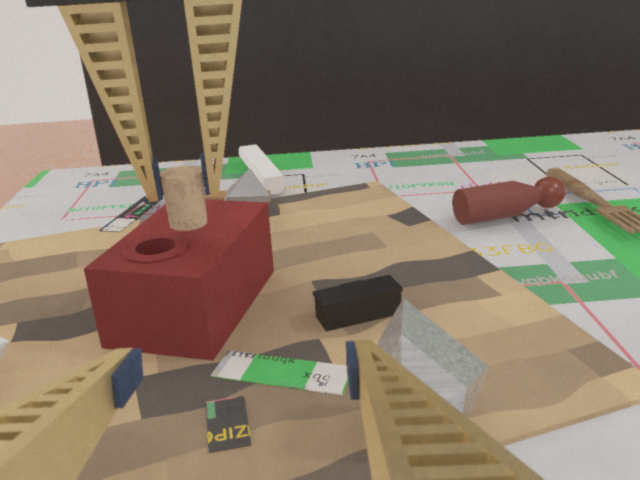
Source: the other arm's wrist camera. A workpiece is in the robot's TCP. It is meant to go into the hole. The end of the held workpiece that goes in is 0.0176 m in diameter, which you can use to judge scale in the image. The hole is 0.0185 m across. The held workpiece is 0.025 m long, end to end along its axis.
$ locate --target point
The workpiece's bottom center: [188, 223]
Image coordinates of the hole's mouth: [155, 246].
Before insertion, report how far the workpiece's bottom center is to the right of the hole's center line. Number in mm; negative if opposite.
+16

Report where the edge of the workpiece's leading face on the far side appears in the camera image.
[187, 216]

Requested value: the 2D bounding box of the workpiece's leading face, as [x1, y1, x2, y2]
[170, 216, 207, 230]

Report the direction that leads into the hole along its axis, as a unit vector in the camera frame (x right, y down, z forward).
[0.05, 0.91, 0.41]

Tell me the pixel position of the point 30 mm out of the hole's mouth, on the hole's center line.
[144, 184]

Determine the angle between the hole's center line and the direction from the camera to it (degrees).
67°

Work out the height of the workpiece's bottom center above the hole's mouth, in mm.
9 mm

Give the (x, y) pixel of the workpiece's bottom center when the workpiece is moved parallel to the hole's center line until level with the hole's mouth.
[191, 241]

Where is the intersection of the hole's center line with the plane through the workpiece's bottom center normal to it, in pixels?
[152, 227]

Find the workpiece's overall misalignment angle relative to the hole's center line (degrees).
0°
